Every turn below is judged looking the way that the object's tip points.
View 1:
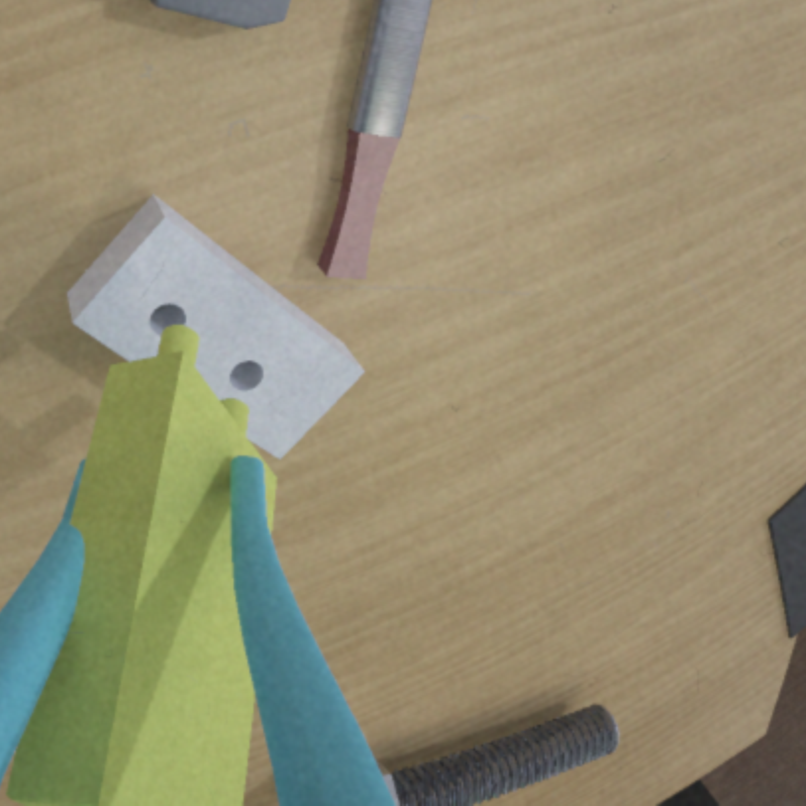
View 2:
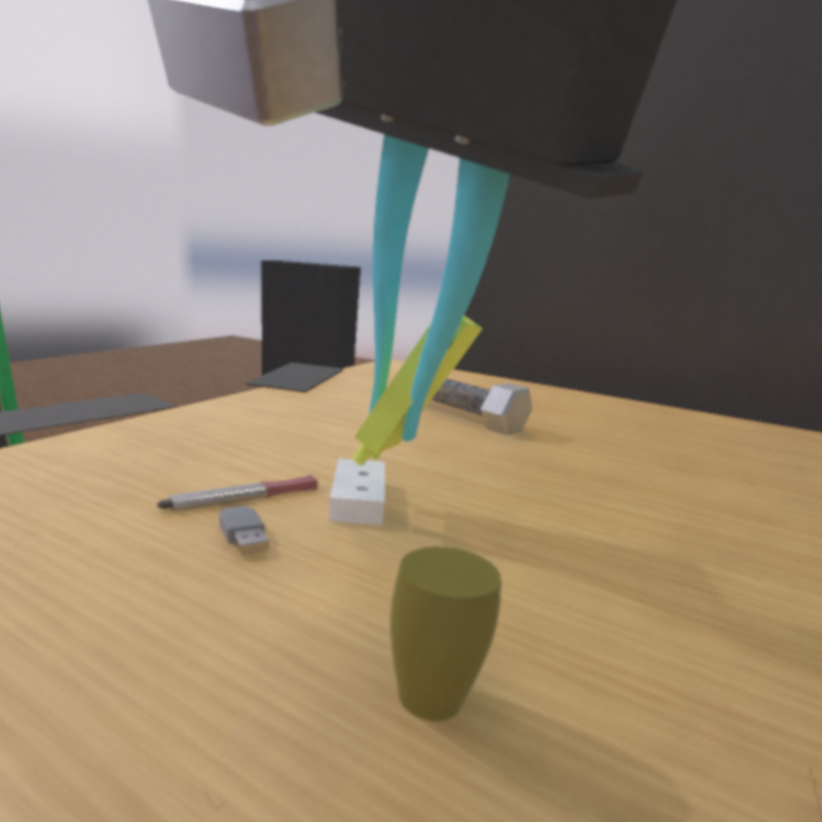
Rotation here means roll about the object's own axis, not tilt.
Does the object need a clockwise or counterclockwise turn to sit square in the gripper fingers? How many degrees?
23° clockwise

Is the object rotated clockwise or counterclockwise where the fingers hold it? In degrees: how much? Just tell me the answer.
23° counterclockwise

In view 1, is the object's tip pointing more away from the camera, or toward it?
Away
